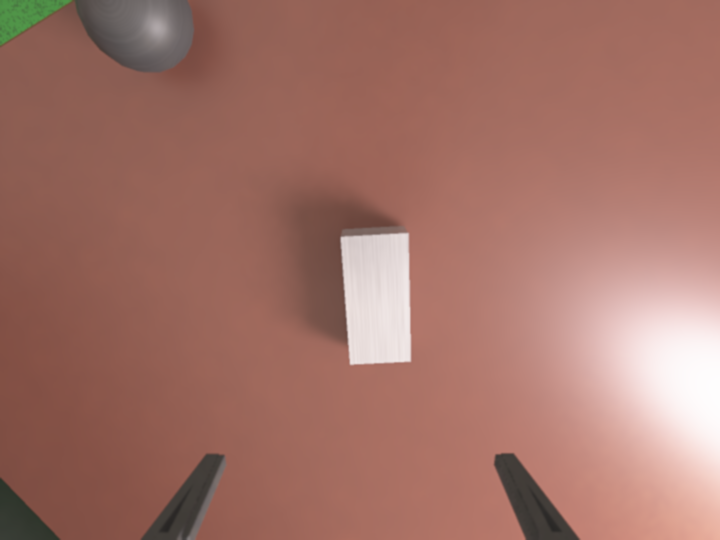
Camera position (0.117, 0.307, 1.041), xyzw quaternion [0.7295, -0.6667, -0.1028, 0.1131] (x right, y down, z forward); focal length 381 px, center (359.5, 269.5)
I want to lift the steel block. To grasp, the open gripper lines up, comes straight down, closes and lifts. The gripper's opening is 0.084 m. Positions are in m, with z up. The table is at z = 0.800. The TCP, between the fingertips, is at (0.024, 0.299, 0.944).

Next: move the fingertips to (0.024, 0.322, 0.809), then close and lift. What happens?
A finger hits the steel block on the way in.

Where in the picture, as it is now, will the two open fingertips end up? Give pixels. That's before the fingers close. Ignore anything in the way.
(259, 295) and (388, 295)

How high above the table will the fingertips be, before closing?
0.009 m

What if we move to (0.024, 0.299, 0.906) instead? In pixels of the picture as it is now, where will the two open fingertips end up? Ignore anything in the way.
(257, 386) and (462, 386)

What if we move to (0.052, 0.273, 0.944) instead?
(313, 390) and (599, 389)
